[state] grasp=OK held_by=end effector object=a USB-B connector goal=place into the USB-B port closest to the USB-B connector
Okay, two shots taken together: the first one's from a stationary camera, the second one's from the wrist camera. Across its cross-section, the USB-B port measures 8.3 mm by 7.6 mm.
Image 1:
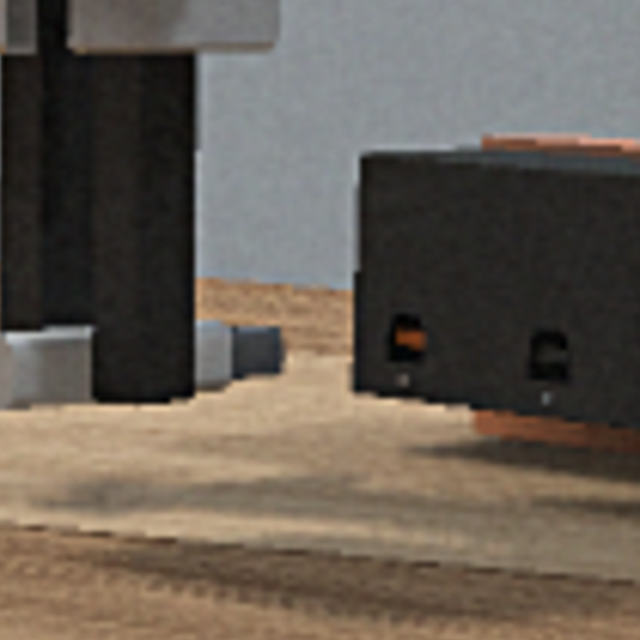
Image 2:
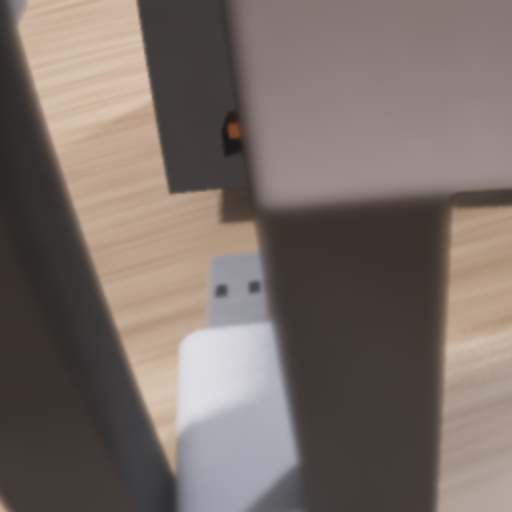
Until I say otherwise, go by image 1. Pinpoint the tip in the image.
(268, 349)
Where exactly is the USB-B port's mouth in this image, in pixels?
(406, 339)
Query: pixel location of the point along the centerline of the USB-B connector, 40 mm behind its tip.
(55, 368)
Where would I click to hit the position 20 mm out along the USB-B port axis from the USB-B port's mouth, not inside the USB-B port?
(309, 347)
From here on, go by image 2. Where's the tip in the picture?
(242, 275)
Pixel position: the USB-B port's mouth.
(252, 132)
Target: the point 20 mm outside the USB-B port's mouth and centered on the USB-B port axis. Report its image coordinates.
(252, 231)
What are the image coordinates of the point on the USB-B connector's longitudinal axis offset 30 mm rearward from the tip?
(248, 509)
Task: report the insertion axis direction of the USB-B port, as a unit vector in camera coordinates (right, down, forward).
[-0.14, -0.80, 0.58]
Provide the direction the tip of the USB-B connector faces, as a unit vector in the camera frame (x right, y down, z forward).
[-0.14, -0.80, 0.58]
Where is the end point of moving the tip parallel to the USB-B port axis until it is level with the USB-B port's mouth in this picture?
(244, 133)
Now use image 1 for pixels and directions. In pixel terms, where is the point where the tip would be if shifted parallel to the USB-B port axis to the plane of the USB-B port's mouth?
(401, 338)
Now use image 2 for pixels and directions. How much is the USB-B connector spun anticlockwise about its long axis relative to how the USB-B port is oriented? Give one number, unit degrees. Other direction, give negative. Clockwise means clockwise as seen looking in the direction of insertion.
2.3
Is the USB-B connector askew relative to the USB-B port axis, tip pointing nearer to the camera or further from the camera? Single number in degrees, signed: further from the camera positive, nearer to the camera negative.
0.0
